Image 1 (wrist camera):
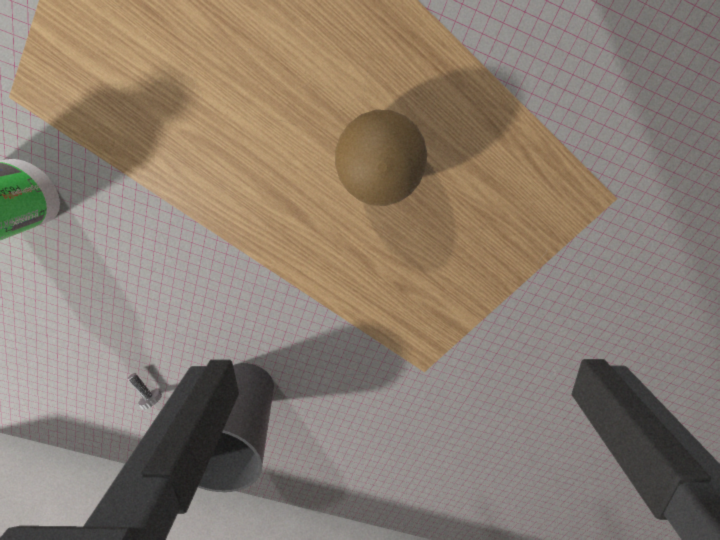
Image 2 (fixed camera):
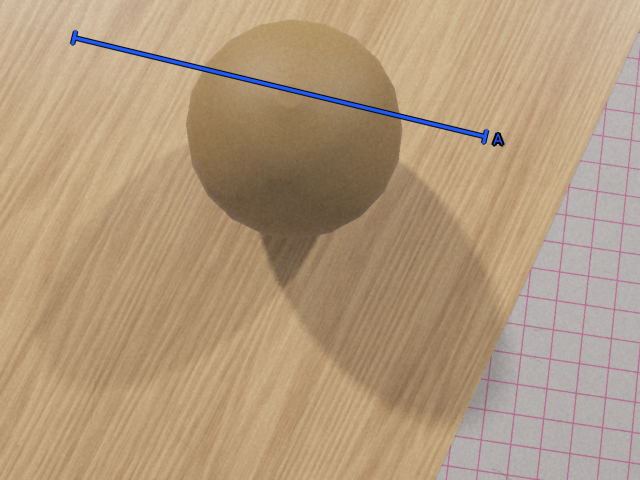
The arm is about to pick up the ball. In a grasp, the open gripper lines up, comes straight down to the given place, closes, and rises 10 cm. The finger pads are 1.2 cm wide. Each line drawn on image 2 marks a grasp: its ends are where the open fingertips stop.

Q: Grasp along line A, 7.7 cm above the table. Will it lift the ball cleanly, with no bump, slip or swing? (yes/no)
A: no
